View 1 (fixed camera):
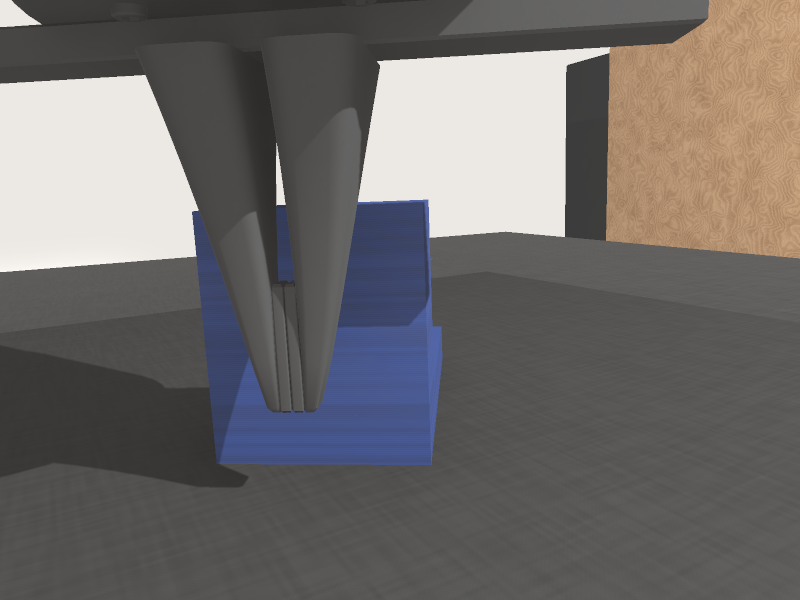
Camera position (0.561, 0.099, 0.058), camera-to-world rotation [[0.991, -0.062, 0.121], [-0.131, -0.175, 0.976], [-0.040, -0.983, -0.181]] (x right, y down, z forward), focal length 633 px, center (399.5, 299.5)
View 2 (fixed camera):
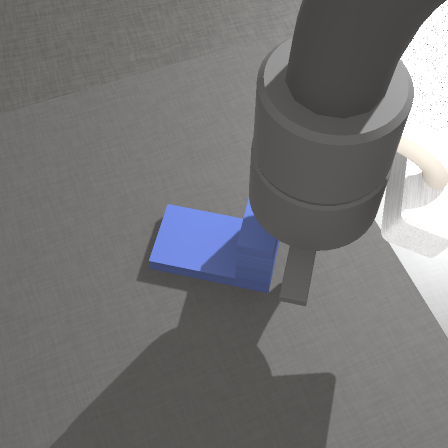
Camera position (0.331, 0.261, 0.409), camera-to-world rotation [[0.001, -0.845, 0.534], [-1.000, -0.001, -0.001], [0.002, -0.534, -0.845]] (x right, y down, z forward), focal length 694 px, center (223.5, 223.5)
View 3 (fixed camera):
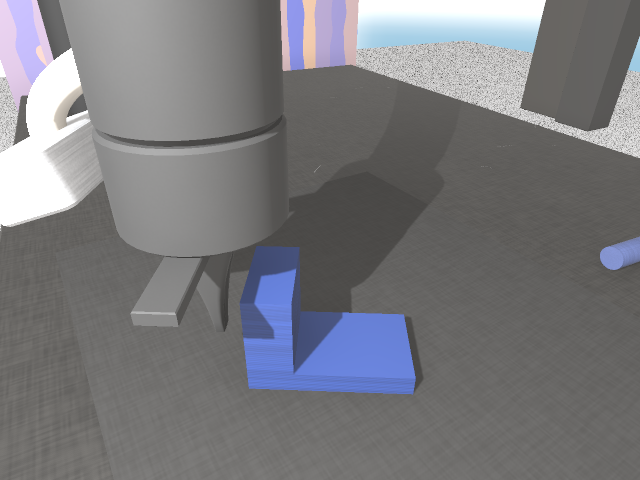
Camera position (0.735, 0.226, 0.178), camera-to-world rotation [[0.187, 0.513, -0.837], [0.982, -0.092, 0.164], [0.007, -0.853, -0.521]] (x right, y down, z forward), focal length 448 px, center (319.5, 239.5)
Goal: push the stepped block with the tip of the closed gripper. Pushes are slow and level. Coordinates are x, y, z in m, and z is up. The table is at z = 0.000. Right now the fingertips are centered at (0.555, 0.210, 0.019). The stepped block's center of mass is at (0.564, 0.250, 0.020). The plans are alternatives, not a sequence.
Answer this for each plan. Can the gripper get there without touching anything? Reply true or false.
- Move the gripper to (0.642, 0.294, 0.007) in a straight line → false
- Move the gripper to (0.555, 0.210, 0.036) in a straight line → true
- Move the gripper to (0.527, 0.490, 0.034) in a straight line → false
